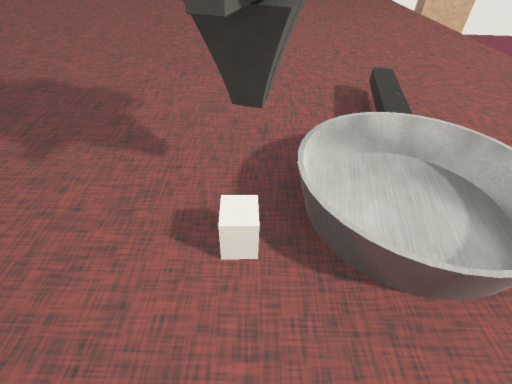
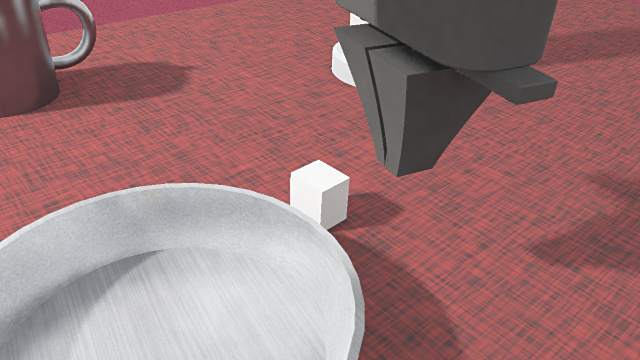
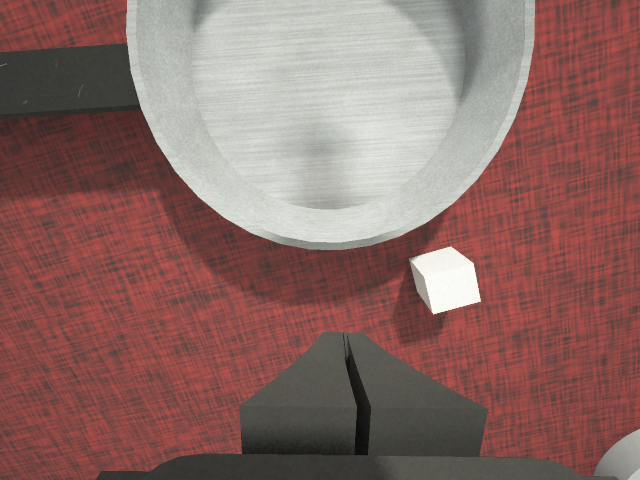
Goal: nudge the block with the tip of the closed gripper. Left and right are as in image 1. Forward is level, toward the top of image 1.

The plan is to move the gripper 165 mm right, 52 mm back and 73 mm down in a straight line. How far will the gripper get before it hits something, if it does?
About 150 mm
